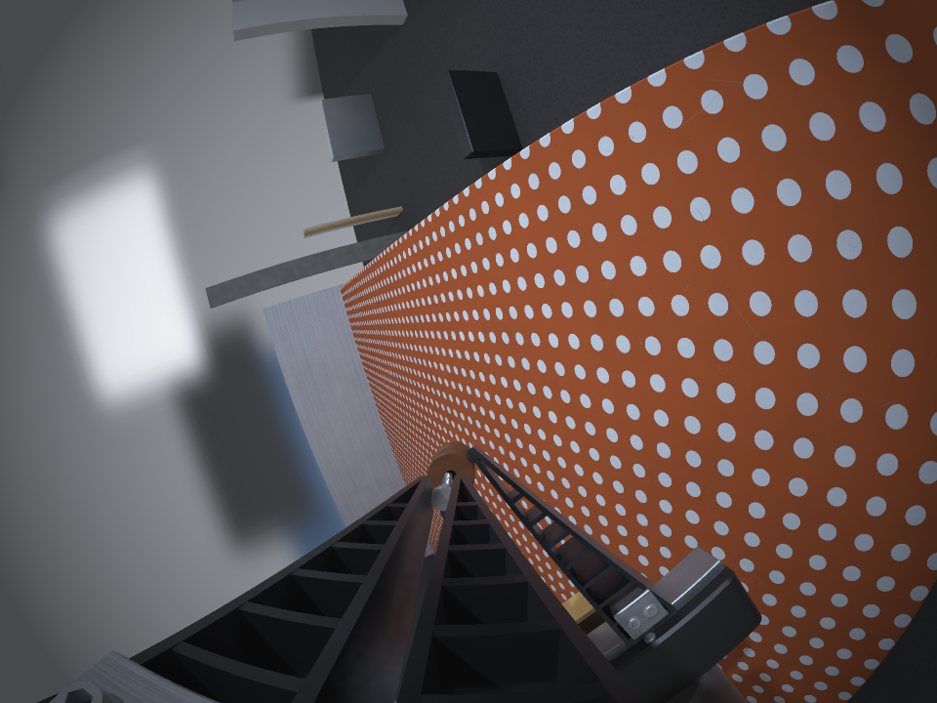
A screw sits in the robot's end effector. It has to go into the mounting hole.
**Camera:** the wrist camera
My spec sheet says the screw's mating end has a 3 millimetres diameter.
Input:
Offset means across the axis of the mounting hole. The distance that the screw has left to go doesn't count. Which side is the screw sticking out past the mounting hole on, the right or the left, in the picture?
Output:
left

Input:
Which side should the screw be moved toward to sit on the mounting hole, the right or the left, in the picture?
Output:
right

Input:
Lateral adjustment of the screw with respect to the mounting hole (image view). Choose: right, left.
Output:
Right

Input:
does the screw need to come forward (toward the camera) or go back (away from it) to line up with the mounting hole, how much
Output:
back, 1.9 mm

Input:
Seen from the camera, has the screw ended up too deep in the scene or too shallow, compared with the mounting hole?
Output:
Too shallow

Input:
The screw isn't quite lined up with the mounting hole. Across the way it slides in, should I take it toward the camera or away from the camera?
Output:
away

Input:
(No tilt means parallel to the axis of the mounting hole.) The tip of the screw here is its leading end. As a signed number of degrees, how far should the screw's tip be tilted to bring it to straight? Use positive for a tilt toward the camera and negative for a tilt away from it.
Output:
-4°
